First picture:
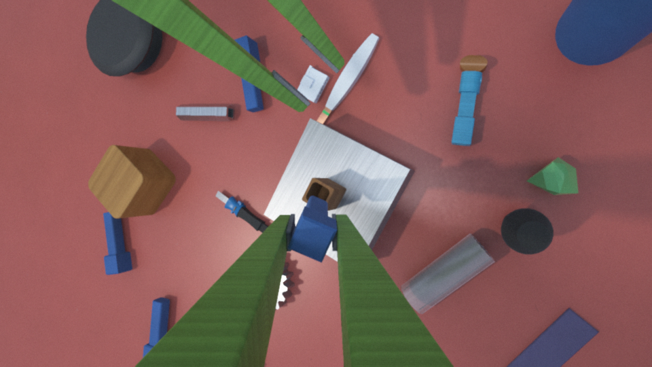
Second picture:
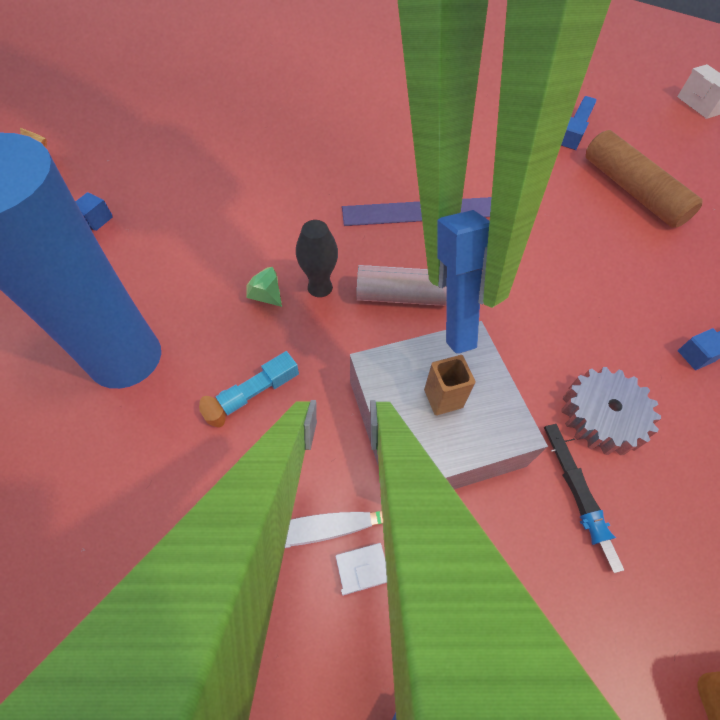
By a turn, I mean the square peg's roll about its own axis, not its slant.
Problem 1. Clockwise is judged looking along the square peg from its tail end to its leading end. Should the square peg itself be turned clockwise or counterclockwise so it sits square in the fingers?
counterclockwise
